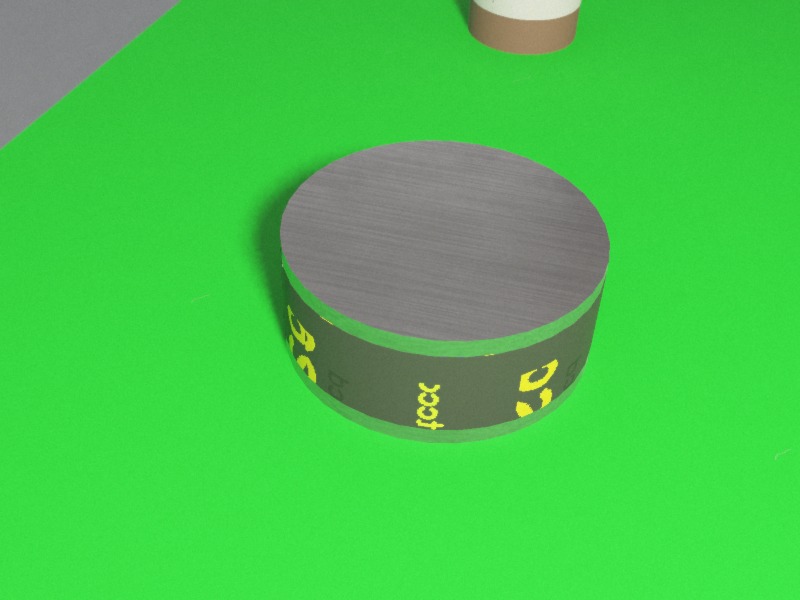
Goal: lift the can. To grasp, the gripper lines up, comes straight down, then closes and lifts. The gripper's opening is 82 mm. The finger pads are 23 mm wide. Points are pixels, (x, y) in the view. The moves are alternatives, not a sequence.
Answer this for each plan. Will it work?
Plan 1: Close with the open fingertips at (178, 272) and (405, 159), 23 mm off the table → No.
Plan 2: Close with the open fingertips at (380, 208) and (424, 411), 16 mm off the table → No.
